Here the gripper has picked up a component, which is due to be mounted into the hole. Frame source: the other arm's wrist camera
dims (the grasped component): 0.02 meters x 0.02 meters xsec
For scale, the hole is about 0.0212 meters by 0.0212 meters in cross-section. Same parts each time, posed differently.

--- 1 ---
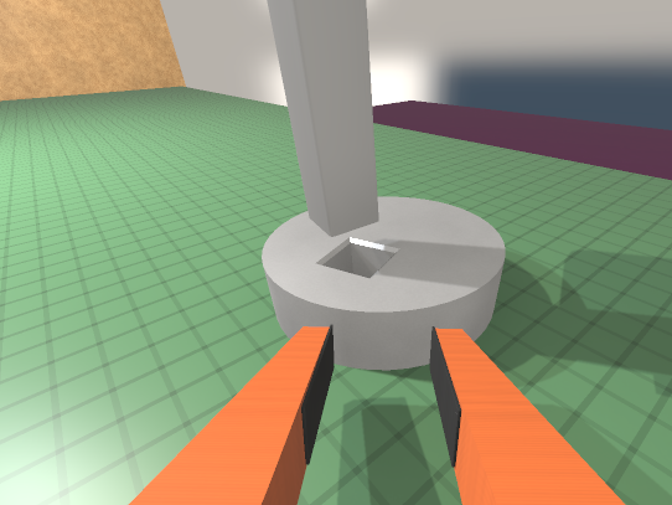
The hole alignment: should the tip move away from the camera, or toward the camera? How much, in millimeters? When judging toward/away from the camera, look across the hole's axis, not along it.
toward, 3.4 mm

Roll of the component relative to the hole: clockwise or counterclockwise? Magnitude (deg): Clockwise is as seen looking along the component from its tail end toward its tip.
clockwise, 29.5 degrees

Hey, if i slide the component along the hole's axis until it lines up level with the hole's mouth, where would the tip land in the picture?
(346, 252)

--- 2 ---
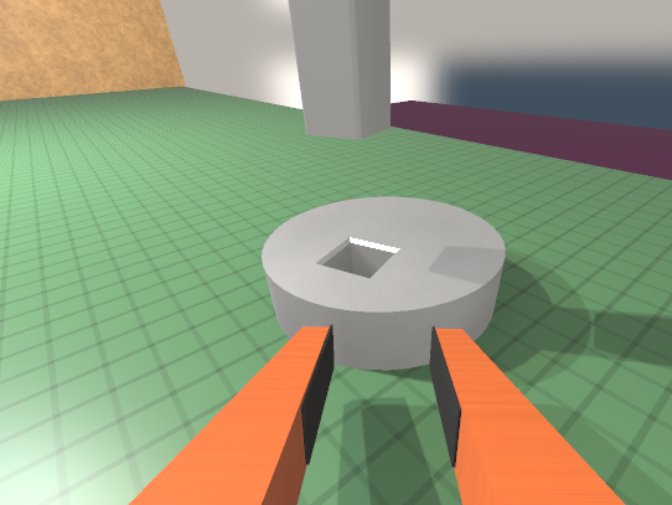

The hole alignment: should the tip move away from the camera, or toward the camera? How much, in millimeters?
toward, 0.1 mm

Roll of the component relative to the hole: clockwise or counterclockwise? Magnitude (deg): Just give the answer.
0.0 degrees

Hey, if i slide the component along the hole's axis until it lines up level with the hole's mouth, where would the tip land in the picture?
(358, 255)

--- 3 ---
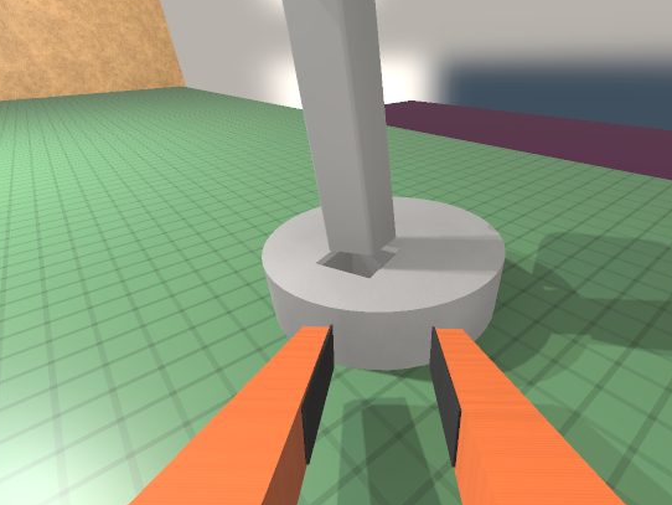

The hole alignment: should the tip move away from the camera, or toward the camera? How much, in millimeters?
toward, 3.5 mm

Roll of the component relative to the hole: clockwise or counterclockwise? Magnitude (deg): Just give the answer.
counterclockwise, 0.3 degrees

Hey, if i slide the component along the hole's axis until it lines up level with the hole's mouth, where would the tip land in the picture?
(363, 251)

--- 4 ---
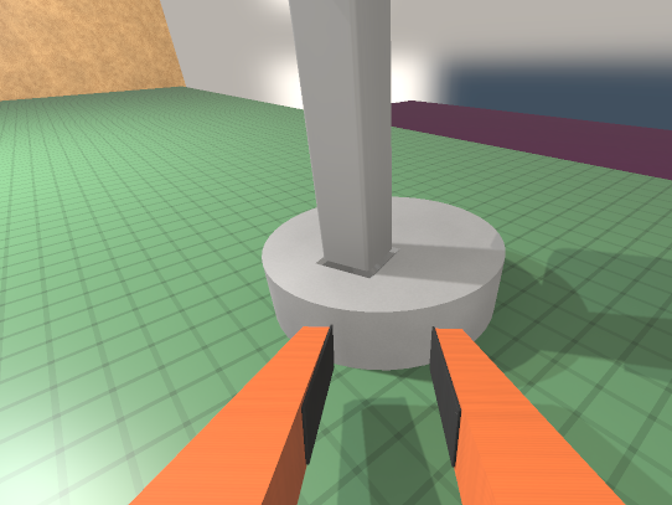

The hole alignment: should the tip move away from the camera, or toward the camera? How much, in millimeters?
0.0 mm

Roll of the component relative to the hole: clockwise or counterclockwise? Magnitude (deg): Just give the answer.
0.0 degrees

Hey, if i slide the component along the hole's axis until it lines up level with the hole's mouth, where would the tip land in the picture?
(359, 255)

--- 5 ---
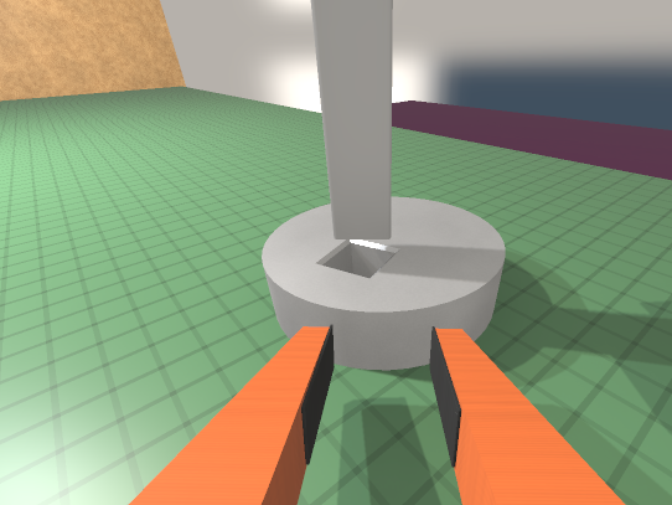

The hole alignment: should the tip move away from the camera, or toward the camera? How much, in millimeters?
toward, 0.3 mm

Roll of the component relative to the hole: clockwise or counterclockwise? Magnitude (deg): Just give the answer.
counterclockwise, 26.6 degrees

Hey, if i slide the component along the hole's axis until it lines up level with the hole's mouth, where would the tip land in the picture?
(365, 255)

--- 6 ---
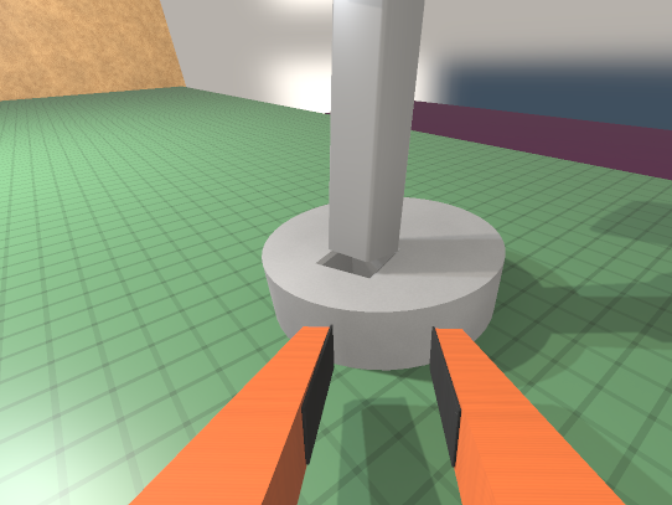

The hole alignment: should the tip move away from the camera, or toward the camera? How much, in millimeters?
toward, 0.4 mm

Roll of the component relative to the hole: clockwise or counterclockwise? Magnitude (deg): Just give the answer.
clockwise, 8.7 degrees

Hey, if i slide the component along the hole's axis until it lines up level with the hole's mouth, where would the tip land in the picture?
(363, 255)

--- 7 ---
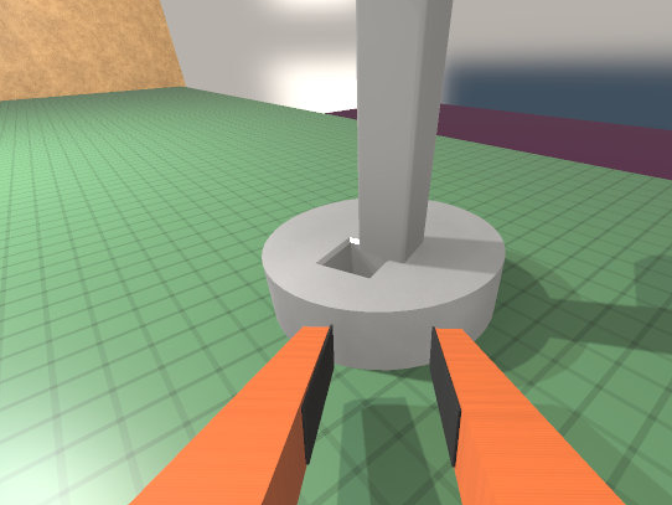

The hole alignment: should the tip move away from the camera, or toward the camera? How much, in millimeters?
toward, 6.0 mm

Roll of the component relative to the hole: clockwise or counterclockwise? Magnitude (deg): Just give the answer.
0.0 degrees

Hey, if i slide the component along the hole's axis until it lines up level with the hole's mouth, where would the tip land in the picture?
(391, 247)

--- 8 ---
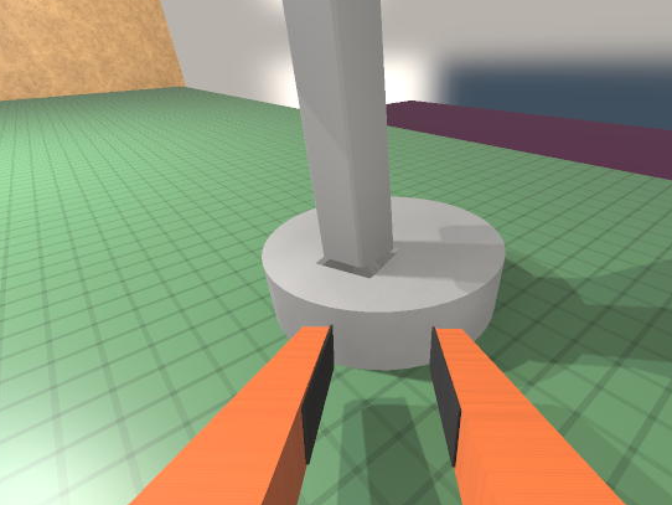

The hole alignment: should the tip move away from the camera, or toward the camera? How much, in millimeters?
0.0 mm

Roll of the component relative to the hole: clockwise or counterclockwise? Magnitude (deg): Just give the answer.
clockwise, 9.4 degrees

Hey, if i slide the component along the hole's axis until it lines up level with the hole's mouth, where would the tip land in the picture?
(359, 255)
